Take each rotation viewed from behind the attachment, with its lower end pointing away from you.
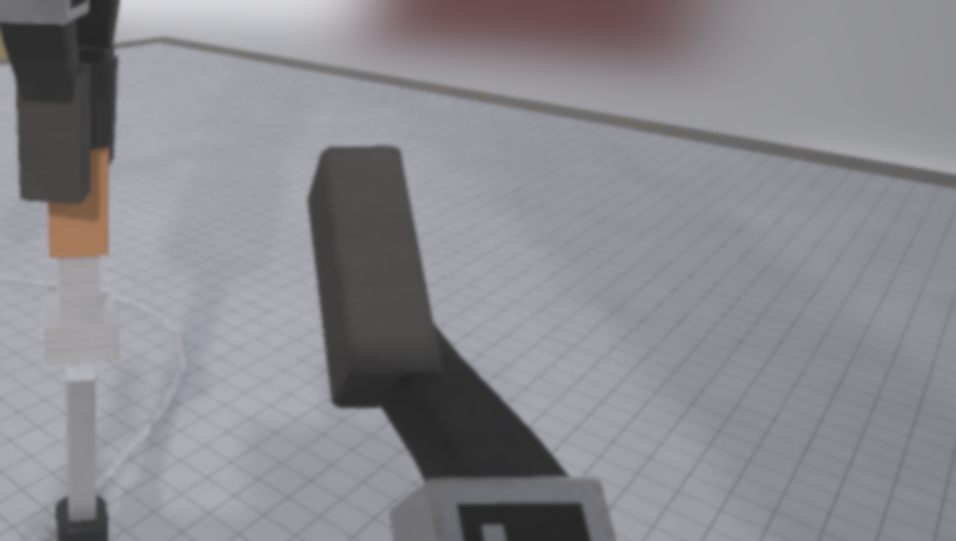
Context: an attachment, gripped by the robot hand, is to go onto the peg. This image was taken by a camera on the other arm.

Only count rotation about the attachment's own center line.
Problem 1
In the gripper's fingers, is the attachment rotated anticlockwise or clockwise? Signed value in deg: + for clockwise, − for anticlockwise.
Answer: -19

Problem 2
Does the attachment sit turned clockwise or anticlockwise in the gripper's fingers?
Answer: Anticlockwise

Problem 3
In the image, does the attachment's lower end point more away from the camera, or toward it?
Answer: Away
